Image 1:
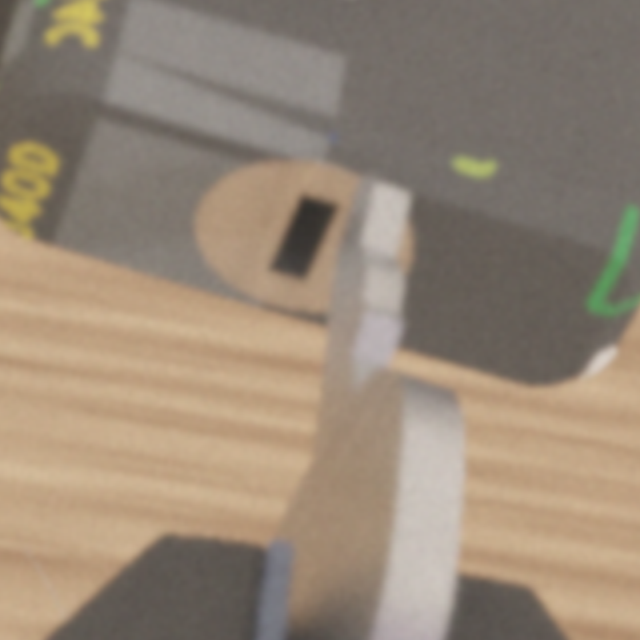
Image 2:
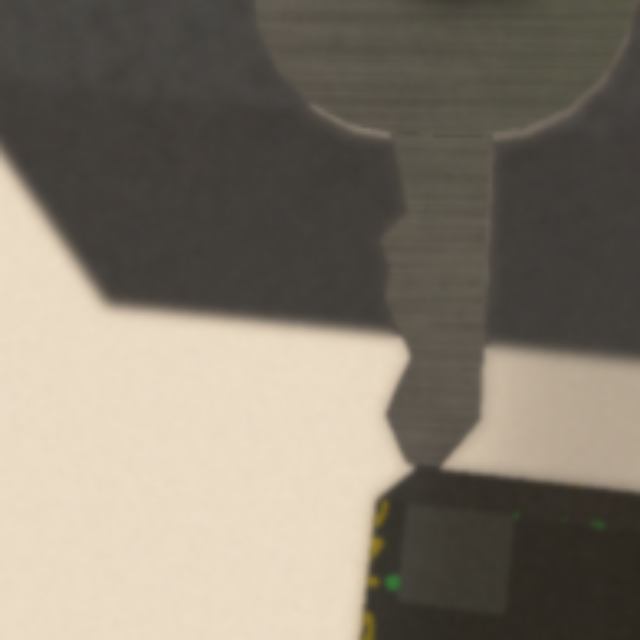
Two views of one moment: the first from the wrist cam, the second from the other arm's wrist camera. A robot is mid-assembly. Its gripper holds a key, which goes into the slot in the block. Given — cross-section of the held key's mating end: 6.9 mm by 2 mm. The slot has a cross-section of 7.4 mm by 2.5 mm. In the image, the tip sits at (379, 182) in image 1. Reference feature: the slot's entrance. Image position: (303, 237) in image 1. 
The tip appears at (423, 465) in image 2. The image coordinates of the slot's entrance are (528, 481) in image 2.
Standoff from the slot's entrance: 0.2 mm
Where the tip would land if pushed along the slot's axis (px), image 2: (422, 469)
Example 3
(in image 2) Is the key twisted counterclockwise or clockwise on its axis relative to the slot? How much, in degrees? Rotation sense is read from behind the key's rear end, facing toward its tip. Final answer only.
4.7 deg clockwise
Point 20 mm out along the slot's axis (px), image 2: (562, 156)
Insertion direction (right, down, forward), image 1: [0.19, -0.64, 0.74]
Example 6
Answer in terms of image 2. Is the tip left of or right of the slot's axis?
Left
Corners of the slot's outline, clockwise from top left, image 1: (300, 191), (342, 203), (306, 282), (266, 270)
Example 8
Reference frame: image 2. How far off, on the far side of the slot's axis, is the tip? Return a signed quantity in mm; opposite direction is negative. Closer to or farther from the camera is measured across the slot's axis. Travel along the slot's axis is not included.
+2.8
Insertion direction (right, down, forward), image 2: [-0.12, 0.99, -0.12]
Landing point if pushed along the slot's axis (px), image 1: (380, 179)
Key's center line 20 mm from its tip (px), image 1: (352, 439)
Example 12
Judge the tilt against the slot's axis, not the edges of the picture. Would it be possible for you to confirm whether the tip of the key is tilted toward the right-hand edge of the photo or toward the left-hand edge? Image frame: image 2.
It is tilted toward the right-hand edge.
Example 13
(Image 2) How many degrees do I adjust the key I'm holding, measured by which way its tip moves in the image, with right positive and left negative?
-3.8°
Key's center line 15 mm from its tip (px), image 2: (433, 226)
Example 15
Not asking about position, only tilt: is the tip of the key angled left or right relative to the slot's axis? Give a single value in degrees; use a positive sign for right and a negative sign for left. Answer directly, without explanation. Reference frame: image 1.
-0.8
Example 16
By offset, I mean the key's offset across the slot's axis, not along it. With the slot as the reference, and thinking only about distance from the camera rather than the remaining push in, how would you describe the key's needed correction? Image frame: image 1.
Further from the camera
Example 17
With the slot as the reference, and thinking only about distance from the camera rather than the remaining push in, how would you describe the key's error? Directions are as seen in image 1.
Closer to the camera than the target
